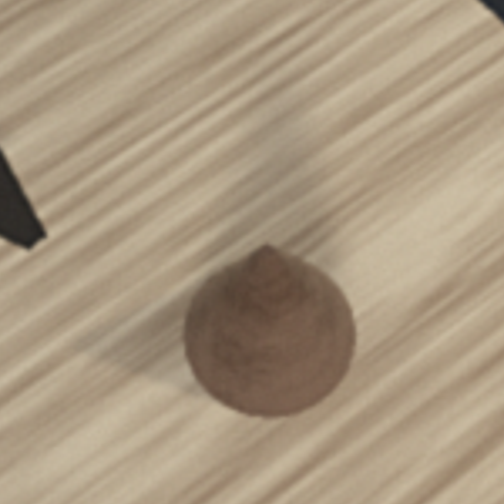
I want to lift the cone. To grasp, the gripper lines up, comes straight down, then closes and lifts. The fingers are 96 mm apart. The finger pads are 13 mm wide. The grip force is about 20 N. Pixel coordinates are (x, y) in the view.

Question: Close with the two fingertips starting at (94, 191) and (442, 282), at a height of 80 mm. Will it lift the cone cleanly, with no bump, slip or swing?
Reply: No
